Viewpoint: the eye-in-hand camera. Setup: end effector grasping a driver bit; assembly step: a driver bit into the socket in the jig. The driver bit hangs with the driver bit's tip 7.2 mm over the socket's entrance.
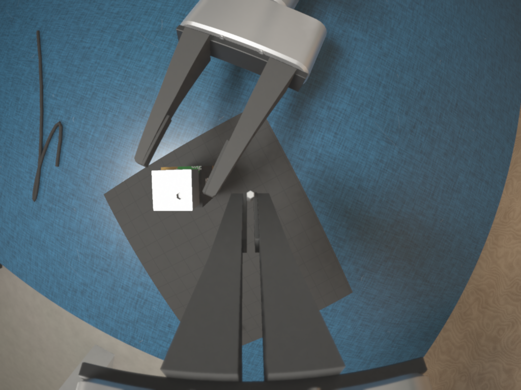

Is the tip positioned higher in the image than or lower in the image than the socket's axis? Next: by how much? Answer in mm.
Lower, 1.0 mm
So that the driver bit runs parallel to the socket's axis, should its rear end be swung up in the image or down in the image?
Down
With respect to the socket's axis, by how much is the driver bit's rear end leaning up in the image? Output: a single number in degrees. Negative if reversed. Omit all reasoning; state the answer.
+11
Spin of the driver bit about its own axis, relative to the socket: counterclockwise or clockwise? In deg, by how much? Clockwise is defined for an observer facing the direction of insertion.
Can't tell exactly from this view: somewhere between 14 degrees clockwise and 24 degrees counterclockwise. I'd look again from closer, or from another side.
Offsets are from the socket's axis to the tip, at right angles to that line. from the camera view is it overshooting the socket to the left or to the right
to the right
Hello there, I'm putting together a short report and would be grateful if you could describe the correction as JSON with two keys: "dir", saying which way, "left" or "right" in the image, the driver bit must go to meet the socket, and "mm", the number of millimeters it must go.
{"dir": "left", "mm": 49.7}
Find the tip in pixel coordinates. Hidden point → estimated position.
x=249, y=198
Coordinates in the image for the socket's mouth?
x=179, y=196
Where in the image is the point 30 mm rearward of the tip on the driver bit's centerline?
x=250, y=195
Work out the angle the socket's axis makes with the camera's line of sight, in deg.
16 degrees
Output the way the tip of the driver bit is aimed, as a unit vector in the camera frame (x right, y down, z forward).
[-0.03, 0.08, 1.00]
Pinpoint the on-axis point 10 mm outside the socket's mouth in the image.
x=175, y=197
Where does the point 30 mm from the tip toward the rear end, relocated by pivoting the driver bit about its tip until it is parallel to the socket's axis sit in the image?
x=249, y=205
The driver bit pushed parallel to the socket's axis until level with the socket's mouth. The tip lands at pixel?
x=249, y=197
